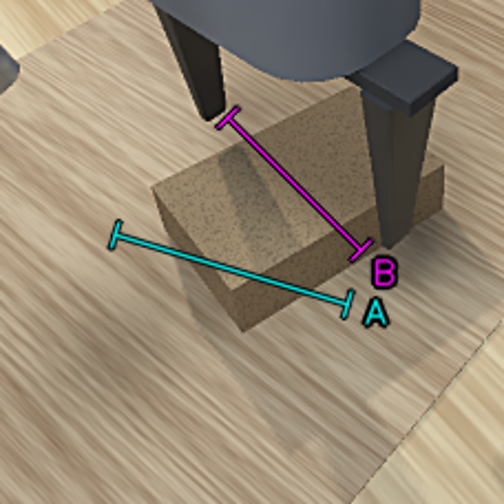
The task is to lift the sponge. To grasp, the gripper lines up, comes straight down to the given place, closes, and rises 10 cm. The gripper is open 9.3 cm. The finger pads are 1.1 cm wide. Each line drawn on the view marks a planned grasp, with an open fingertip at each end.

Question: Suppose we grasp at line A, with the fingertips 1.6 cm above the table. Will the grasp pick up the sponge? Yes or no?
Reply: No
